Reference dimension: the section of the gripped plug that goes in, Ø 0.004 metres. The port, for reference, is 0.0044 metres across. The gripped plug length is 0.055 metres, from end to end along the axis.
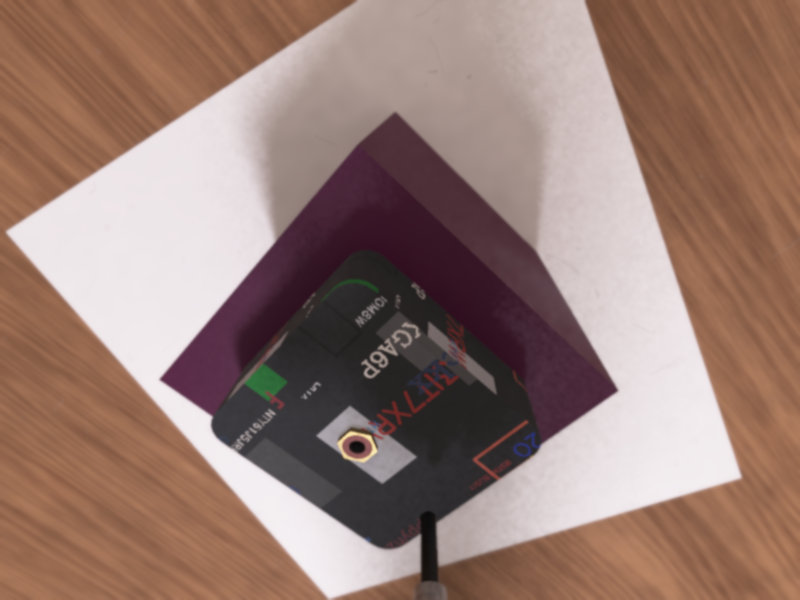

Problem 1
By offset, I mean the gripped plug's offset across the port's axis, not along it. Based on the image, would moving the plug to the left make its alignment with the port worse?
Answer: No
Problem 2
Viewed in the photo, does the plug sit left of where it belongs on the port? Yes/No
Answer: No
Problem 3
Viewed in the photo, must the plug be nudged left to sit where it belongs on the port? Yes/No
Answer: Yes
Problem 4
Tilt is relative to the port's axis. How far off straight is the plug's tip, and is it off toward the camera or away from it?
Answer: 6°, toward the camera
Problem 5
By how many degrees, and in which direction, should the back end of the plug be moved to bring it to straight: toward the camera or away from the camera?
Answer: 6°, toward the camera
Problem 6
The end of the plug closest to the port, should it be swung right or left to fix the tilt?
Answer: It should be swung right.
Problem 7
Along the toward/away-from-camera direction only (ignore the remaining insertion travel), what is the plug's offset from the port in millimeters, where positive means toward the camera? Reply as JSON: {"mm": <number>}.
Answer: {"mm": -9.4}
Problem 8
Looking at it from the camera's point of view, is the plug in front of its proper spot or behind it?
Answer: behind
